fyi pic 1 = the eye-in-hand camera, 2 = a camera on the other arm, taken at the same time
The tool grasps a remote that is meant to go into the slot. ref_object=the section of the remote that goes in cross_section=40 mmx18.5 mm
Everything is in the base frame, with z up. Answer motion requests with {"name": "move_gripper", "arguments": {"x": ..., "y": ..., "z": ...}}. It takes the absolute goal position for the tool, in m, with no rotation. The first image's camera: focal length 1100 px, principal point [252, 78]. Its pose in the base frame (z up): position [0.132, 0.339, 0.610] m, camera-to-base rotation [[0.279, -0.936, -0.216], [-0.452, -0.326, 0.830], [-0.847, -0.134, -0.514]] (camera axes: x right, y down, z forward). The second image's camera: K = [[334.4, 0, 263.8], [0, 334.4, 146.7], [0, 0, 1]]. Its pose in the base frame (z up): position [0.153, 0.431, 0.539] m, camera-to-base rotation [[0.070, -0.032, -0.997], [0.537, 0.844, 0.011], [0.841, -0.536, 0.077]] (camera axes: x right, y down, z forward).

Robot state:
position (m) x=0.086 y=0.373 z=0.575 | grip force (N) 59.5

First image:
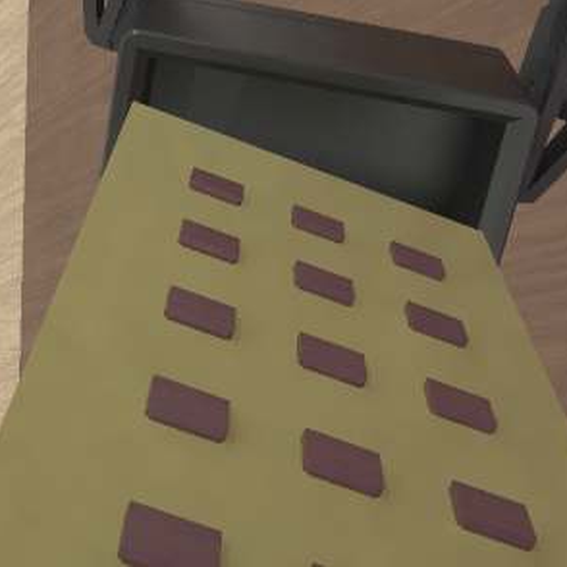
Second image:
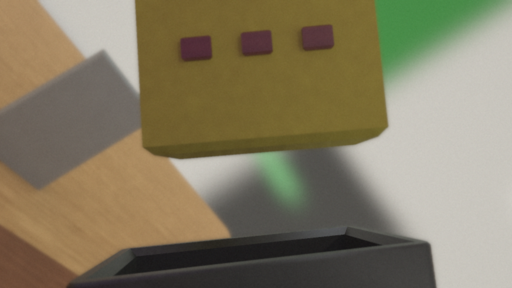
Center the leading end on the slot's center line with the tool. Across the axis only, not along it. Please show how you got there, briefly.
Now at x=0.086 y=0.373 z=0.575
Move by x=0.000 y=-0.002 z=-0.003
x: 0.086 + 0.000 = 0.086
y: 0.373 - 0.002 = 0.371
z: 0.575 - 0.003 = 0.572
Final answer: {"name": "move_gripper", "arguments": {"x": 0.086, "y": 0.371, "z": 0.572}}

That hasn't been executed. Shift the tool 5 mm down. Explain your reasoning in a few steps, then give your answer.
Now at x=0.086 y=0.373 z=0.575
Move by x=0.000 y=0.000 z=-0.005
x: 0.086 + 0.000 = 0.086
y: 0.373 + 0.000 = 0.373
z: 0.575 - 0.005 = 0.570
Final answer: {"name": "move_gripper", "arguments": {"x": 0.086, "y": 0.373, "z": 0.570}}
